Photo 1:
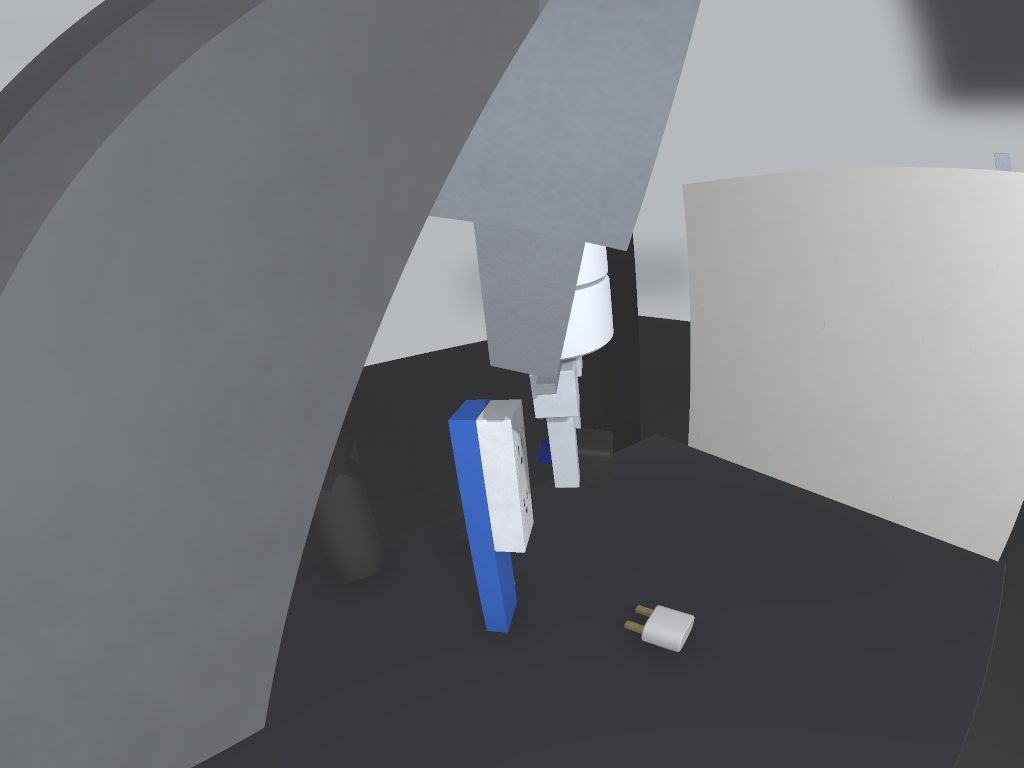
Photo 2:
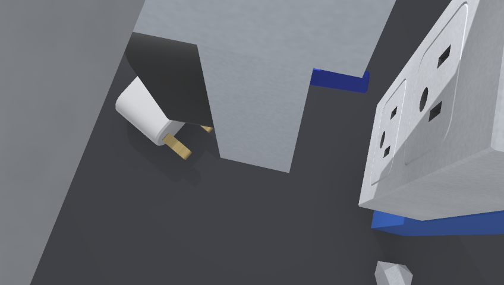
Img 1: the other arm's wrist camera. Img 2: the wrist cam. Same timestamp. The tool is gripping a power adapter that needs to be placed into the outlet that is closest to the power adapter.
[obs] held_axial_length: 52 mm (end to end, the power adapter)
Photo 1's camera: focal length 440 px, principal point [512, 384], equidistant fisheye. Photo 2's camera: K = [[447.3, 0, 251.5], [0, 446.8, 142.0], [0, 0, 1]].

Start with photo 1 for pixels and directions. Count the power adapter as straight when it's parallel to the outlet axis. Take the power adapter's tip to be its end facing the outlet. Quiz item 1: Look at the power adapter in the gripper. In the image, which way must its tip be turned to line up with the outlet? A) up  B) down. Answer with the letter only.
B

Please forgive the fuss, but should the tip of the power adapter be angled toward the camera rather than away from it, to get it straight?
No

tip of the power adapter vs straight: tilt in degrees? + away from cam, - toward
-3°

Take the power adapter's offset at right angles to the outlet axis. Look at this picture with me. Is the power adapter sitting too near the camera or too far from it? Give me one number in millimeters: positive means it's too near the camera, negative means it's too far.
+2.0 mm

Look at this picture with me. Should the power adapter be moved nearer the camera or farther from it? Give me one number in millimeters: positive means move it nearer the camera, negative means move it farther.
-2.0 mm
